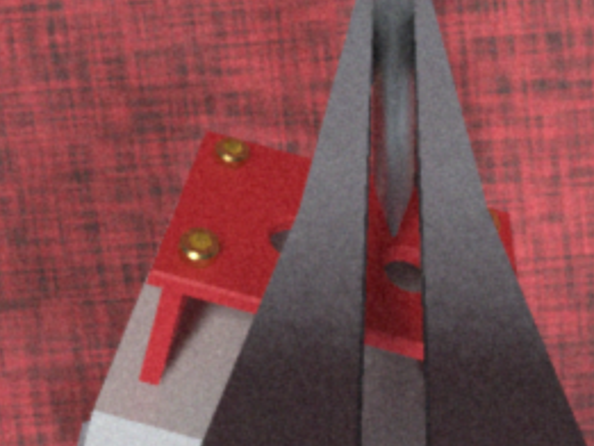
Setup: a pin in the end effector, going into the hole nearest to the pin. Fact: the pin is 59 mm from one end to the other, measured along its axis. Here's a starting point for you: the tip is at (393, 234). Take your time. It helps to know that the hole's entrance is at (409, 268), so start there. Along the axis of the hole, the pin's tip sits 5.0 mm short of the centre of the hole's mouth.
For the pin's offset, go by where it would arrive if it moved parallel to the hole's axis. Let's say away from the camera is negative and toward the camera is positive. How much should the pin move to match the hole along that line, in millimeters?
-1.0 mm

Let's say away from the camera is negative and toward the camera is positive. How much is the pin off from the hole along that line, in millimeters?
+1.0 mm

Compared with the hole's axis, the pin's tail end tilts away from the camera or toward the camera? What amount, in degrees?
Toward, 11°

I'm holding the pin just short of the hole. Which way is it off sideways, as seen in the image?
Left.

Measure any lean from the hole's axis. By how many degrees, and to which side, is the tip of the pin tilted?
13° to the right
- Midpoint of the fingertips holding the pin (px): (393, 14)
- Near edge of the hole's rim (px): (404, 286)
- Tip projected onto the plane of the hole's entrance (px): (385, 263)
